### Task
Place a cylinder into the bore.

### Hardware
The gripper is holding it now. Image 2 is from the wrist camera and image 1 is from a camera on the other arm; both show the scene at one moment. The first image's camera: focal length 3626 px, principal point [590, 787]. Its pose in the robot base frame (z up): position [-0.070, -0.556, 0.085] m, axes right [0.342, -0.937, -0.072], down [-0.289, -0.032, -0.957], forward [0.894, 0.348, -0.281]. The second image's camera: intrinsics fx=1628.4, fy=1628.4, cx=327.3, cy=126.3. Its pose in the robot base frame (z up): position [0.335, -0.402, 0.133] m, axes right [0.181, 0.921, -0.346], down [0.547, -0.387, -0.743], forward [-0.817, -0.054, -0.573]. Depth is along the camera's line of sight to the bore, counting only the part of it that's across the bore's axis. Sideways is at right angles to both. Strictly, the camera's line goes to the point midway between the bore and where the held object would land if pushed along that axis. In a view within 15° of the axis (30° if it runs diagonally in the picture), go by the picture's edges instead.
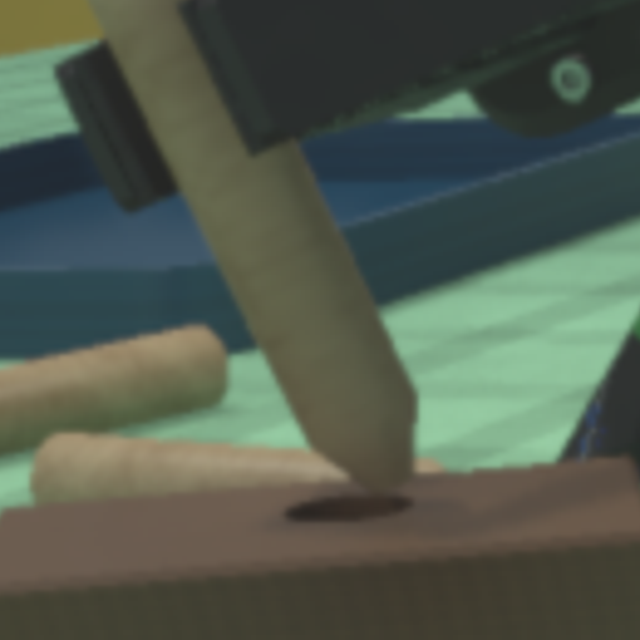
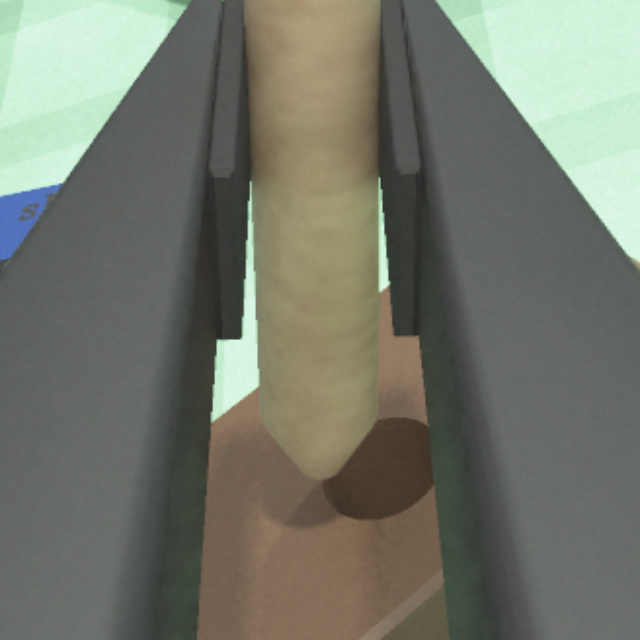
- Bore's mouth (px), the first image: [348, 508]
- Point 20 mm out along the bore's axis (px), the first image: [328, 291]
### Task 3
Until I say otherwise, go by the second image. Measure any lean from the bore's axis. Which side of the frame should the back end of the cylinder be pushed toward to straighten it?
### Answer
Left
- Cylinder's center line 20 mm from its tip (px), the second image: [317, 291]
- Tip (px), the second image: [320, 465]
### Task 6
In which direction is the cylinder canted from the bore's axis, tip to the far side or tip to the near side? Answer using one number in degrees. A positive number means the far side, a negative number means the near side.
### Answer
-1
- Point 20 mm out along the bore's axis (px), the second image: [308, 326]
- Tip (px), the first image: [395, 485]
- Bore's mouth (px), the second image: [382, 467]
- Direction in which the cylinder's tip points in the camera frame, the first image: [0.43, 0.88, 0.21]
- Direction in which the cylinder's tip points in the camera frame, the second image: [0.01, 0.87, 0.49]
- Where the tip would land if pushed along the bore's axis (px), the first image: [397, 511]
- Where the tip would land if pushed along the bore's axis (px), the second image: [328, 480]
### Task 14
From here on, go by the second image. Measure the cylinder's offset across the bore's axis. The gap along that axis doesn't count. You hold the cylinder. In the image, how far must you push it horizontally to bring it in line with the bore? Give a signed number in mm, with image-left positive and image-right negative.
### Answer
-5 mm
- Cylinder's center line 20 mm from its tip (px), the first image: [297, 285]
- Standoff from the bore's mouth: 2 mm
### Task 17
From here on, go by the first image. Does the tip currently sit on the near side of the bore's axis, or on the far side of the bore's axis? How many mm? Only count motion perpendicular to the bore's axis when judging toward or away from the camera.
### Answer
3 mm to the near side
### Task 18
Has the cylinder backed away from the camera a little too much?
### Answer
No
